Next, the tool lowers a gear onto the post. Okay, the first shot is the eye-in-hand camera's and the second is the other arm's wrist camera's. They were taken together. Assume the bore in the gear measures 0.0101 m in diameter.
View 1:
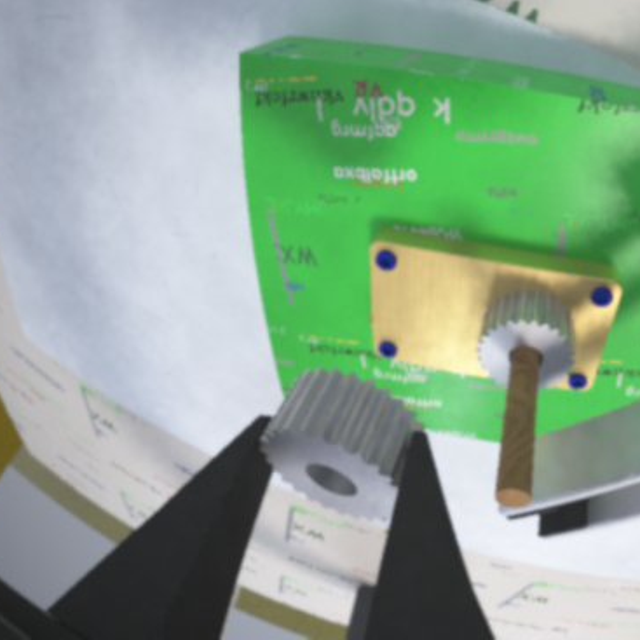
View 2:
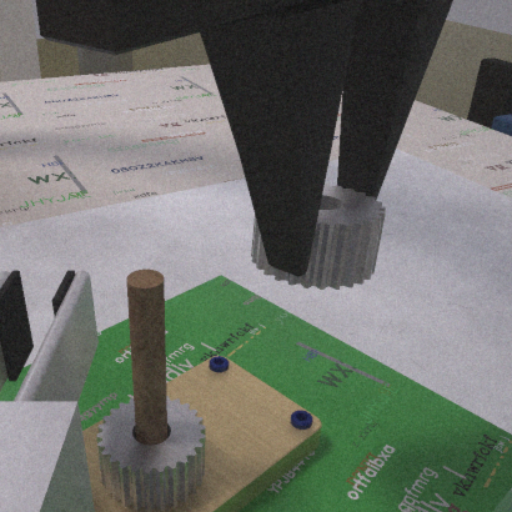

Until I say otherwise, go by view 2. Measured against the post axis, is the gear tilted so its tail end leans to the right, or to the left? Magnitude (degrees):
Right, 1 degree

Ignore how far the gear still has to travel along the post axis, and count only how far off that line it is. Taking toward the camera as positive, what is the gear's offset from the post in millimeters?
-9 mm

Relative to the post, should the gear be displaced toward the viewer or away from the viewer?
Toward the viewer

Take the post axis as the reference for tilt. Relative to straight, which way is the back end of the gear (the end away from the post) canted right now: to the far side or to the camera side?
Far side

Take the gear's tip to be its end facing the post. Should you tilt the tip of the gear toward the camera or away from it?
away
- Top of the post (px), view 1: (512, 498)
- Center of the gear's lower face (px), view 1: (358, 419)
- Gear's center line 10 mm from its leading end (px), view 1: (339, 460)
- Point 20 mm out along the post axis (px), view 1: (506, 579)
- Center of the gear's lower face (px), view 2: (312, 261)
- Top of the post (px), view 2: (145, 278)
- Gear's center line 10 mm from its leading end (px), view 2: (317, 221)
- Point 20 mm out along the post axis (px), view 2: (141, 194)
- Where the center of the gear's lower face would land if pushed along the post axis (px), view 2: (311, 266)
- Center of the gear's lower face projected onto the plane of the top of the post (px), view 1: (360, 414)

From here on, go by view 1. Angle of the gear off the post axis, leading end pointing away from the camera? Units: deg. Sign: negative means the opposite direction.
-3
